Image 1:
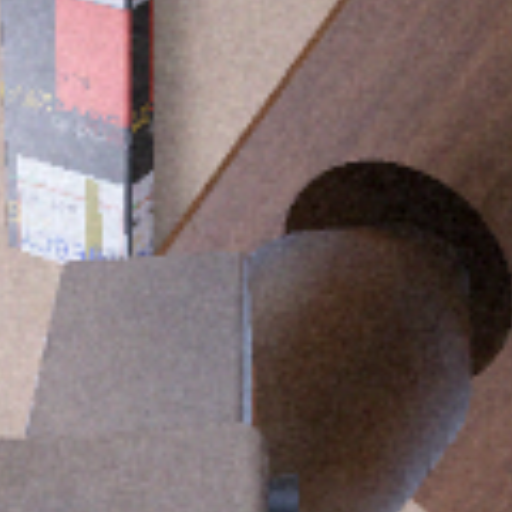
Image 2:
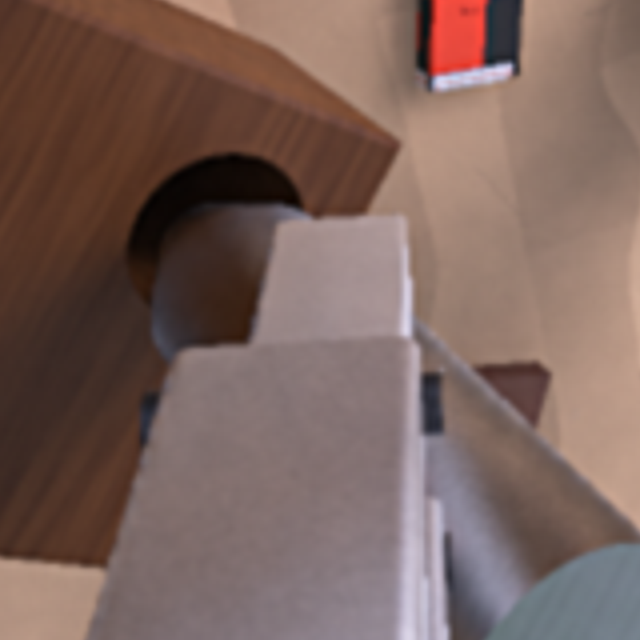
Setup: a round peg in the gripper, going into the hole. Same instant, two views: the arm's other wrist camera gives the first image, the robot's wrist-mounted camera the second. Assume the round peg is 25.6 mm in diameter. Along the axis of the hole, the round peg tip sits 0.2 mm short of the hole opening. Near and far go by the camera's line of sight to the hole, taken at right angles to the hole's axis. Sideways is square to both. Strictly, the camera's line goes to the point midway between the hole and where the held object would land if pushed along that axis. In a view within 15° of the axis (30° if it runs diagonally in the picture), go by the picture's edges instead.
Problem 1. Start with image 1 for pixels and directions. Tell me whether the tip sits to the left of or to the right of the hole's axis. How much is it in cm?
Right, 0.2 cm
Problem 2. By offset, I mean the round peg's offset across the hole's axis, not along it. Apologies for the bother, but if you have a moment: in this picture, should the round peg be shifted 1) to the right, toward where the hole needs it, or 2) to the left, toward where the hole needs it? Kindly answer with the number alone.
2
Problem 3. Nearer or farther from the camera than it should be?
nearer
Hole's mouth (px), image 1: [395, 277]
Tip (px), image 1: [413, 280]
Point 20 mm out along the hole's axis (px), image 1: [302, 379]
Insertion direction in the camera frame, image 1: [0.39, -0.37, 0.84]
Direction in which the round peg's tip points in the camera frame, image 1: [0.39, -0.35, 0.85]
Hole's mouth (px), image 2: [218, 238]
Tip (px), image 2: [204, 245]
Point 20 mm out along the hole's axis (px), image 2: [277, 303]
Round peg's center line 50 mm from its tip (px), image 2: [373, 440]
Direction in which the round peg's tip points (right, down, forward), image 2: [-0.58, -0.33, 0.75]
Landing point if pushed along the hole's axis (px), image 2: [204, 244]
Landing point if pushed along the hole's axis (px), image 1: [414, 278]
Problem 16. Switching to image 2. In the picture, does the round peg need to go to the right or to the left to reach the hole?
It needs to go to the right.
